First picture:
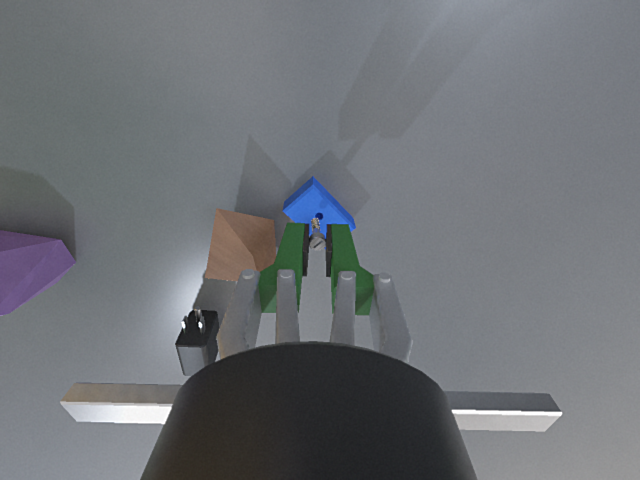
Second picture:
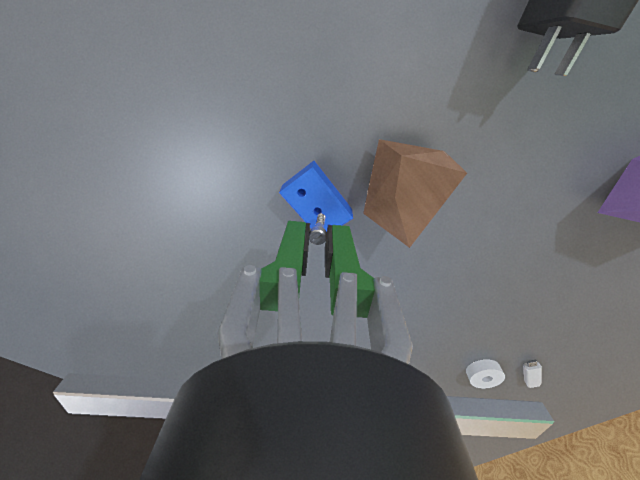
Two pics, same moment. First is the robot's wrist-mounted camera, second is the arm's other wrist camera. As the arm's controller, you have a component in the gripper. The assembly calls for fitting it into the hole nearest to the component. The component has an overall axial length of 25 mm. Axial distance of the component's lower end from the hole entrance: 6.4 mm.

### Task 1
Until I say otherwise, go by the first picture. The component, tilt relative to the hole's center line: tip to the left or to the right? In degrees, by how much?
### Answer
left, 3 deg

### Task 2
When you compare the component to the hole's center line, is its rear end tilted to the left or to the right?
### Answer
right

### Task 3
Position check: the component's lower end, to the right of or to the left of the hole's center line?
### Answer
left

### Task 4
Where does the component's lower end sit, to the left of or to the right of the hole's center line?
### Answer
left
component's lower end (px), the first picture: [315, 221]
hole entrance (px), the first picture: [319, 216]
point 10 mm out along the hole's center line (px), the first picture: [319, 224]
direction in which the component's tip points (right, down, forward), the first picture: [-0.08, -0.56, 0.82]
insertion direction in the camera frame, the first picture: [-0.03, -0.55, 0.83]
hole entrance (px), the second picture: [317, 211]
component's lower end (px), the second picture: [321, 217]
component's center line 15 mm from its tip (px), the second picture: [319, 229]
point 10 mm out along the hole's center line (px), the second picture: [316, 219]
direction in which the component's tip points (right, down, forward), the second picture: [0.09, -0.52, 0.85]
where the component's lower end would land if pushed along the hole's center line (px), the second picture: [321, 212]
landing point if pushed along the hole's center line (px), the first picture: [314, 216]

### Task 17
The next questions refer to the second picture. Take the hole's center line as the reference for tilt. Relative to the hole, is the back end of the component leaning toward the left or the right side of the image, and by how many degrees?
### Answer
Toward the left side, 3 degrees
